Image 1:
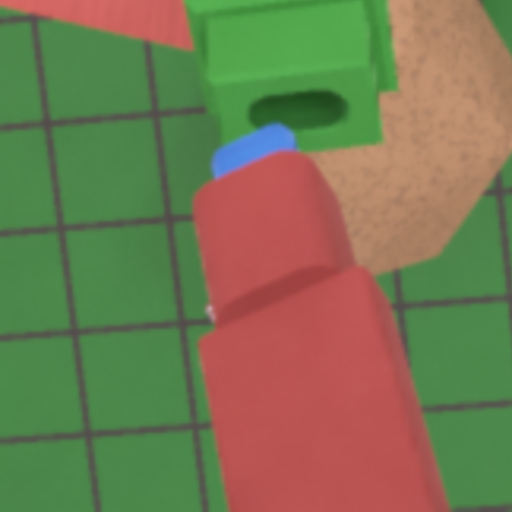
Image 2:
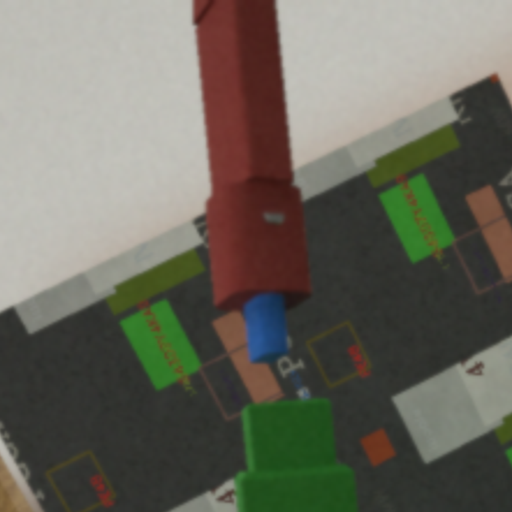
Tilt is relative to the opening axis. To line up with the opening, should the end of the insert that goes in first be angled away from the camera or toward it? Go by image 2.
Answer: away
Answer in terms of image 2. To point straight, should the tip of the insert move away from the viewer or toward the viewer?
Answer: away
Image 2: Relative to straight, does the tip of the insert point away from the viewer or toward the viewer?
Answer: toward
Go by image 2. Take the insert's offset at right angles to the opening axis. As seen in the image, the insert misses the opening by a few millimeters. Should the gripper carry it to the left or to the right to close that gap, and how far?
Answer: To the right, 1 mm
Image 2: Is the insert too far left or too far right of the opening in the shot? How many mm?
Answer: Left, 1 mm
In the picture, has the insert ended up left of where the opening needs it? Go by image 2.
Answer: Yes
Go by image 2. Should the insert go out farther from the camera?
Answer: Yes
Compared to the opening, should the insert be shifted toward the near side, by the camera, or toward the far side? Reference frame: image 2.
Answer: Toward the far side, 3 mm.
